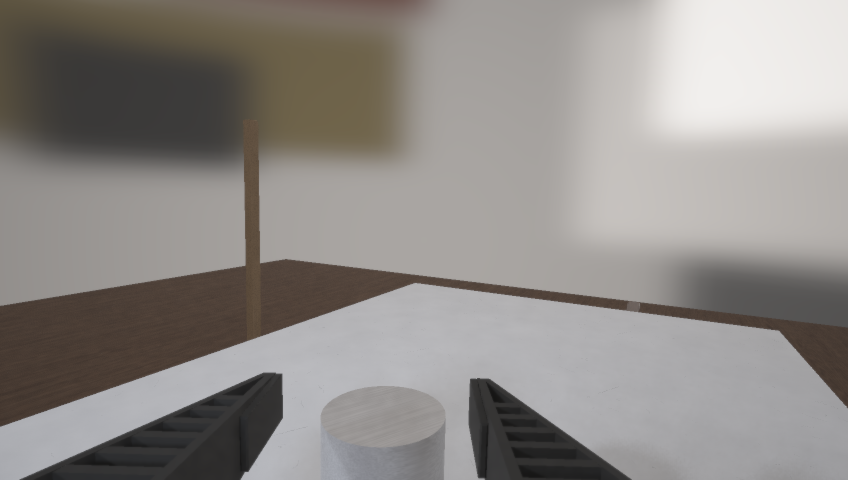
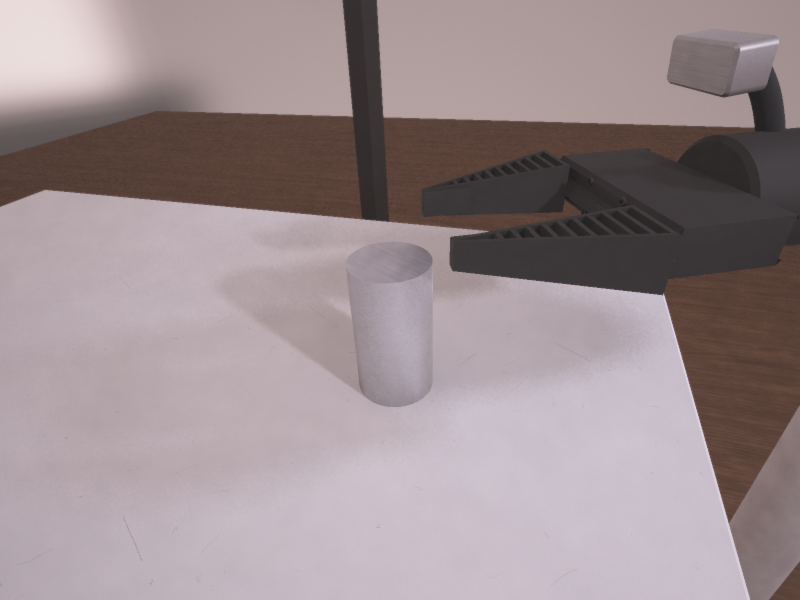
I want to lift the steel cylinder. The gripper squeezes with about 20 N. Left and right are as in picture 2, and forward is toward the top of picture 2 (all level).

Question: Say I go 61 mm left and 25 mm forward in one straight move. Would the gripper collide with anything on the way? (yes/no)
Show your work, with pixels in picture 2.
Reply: Path of the gripper's tip: (435, 225) to (330, 212)
Height above the table: 109 mm to 109 mm
Nothing is in the way.
Answer: no
